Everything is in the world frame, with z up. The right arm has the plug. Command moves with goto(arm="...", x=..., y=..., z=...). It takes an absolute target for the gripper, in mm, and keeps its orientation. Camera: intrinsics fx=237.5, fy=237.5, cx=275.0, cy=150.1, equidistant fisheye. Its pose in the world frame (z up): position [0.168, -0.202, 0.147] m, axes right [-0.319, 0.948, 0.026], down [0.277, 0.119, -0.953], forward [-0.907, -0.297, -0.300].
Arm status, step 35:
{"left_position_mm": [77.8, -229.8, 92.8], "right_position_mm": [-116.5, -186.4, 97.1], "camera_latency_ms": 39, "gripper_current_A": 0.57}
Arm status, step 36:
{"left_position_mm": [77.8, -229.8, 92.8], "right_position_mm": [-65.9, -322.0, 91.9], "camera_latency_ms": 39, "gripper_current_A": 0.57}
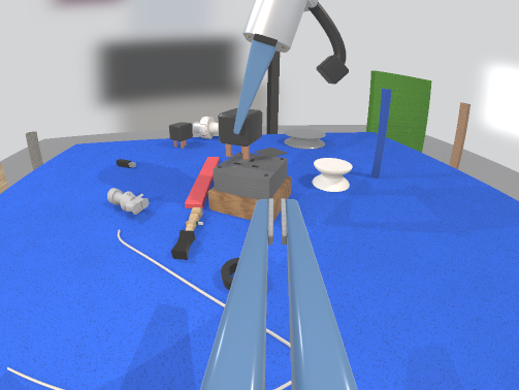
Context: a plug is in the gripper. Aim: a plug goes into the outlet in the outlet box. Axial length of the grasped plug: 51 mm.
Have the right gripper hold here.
goto(arm="right", x=-65.9, y=-322.0, z=91.9)

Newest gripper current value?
0.57 A
